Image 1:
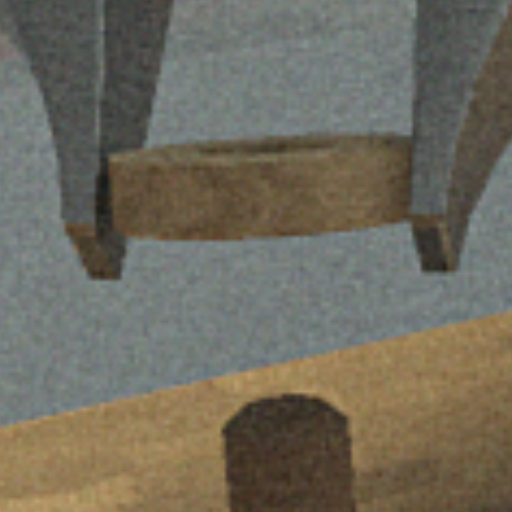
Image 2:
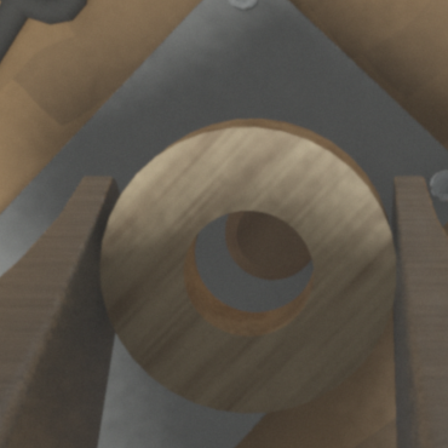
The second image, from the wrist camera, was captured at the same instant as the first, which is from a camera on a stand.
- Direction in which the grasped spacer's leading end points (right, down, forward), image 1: [0.06, 0.98, 0.19]
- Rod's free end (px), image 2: (271, 234)
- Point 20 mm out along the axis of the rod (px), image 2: (256, 254)
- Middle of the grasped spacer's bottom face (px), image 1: (268, 220)
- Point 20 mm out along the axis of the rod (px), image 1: (270, 232)
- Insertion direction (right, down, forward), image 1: [0.08, 0.94, 0.33]

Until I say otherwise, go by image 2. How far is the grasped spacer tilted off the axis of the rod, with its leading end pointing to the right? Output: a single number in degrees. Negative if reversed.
0

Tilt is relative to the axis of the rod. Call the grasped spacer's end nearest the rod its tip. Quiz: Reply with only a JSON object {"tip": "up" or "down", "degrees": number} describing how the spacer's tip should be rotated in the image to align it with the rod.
{"tip": "down", "degrees": 8}

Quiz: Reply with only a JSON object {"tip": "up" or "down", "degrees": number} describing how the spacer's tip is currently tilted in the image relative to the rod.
{"tip": "up", "degrees": 8}
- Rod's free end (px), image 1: (284, 409)
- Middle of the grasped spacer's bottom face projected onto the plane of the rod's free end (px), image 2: (271, 233)

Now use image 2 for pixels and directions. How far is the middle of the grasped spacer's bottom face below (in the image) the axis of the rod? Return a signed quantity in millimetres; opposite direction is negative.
0

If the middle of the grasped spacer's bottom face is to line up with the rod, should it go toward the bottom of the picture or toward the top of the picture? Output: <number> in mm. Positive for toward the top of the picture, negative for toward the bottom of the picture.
0
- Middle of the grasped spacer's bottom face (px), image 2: (255, 254)
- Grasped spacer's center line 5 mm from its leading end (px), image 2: (251, 266)
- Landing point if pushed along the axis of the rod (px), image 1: (283, 409)
